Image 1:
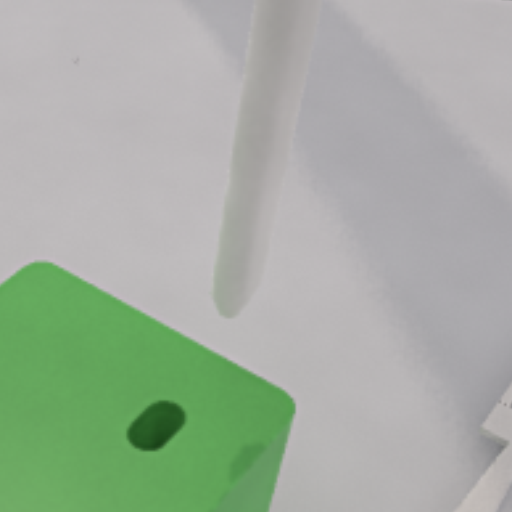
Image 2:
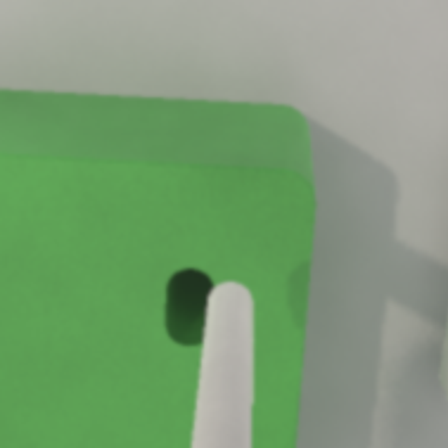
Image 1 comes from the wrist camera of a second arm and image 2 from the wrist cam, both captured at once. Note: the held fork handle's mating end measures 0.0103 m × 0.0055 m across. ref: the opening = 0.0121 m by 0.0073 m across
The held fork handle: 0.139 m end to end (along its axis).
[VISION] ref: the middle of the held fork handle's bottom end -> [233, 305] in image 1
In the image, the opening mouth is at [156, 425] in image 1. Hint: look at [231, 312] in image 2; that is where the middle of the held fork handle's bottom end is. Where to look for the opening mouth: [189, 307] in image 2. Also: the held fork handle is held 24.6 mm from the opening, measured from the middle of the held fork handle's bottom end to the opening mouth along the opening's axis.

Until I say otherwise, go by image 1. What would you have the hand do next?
Roll the held fork handle 4° clockwise, as seen from its rear end. Shift the held fork handle 9.9 mm to the left and 4.5 mm toward the viewer. Then guide it straight in.
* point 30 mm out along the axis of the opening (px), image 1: [166, 290]
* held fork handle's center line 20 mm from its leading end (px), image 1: [254, 189]
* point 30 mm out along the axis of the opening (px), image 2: [176, 390]
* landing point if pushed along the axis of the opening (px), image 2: [236, 251]
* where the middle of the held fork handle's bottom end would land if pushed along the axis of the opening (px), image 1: [216, 412]
